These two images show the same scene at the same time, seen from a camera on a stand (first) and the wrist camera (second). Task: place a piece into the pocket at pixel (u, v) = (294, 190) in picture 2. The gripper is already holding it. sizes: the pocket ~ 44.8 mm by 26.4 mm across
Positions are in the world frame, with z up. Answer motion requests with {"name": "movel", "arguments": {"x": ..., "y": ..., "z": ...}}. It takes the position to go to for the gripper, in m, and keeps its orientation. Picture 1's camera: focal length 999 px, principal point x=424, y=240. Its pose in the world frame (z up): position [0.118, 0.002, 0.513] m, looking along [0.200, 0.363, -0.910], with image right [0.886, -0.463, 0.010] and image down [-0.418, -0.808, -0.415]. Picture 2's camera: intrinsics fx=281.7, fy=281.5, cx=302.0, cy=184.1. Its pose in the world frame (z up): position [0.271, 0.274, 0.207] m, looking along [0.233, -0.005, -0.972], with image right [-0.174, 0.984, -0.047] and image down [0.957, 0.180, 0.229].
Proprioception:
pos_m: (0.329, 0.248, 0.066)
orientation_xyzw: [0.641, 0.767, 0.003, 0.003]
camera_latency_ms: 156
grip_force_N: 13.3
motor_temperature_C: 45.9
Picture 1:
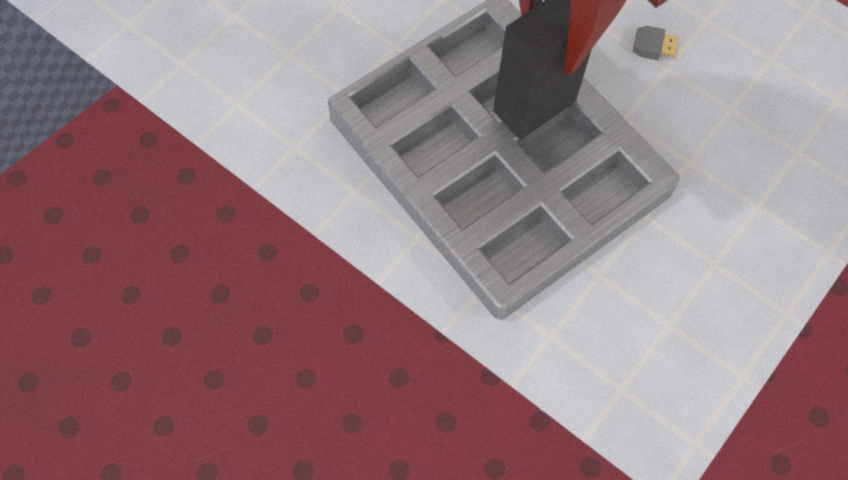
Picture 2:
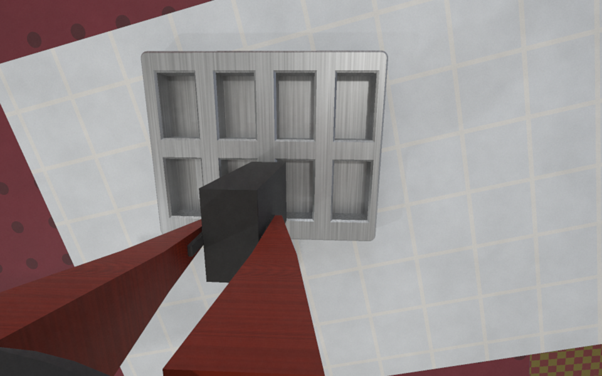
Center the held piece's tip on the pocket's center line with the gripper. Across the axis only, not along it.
{"name": "movel", "arguments": {"x": 0.326, "y": 0.266, "z": 0.066}}
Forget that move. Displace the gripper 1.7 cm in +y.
{"name": "movel", "arguments": {"x": 0.329, "y": 0.265, "z": 0.066}}
